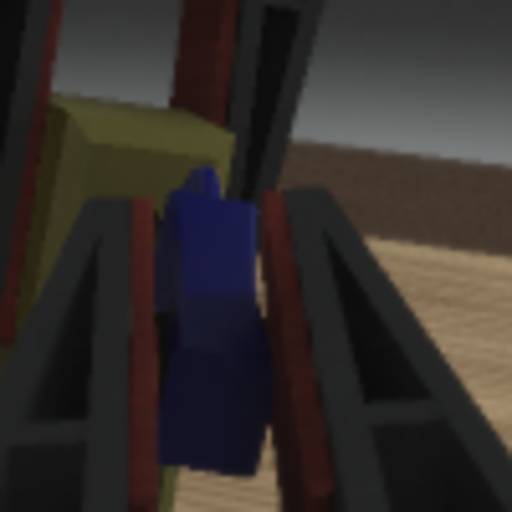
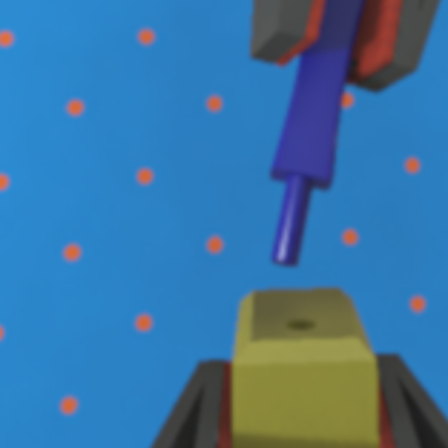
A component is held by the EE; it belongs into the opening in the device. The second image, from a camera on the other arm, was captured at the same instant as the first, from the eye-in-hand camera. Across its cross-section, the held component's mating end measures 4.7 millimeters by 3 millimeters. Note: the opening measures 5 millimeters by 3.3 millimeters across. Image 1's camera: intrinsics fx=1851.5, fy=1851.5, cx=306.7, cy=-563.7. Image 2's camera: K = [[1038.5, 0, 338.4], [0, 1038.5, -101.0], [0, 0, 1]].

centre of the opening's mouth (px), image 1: (140, 237)
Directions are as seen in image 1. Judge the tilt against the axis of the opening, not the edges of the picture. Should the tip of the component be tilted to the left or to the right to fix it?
The tip should be tilted to the left.
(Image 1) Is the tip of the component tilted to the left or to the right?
The tip is tilted to the right.
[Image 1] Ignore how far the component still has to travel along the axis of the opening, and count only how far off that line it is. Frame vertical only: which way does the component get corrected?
Toward the bottom
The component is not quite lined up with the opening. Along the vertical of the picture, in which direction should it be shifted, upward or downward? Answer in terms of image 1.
Downward
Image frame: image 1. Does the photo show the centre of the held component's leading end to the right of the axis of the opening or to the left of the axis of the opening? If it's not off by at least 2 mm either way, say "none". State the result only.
right
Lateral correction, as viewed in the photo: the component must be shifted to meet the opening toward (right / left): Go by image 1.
Left
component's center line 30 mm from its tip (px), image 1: (214, 401)
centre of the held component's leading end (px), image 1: (199, 193)
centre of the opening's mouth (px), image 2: (301, 324)
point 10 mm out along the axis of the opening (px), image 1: (176, 264)
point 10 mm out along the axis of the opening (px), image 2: (300, 228)
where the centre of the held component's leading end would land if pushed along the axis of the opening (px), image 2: (284, 335)
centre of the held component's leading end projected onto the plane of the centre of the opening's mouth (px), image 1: (173, 177)
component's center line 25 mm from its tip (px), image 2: (328, 38)
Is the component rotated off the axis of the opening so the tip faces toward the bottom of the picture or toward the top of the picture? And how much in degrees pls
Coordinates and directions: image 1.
up, 13°
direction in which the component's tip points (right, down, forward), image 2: [-0.18, 0.88, -0.43]
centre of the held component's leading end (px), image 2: (284, 263)
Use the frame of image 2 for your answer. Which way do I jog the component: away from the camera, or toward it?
away
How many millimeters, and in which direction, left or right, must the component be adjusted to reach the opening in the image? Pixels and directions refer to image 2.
1.7 mm, right
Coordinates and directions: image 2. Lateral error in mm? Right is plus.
-1.7 mm
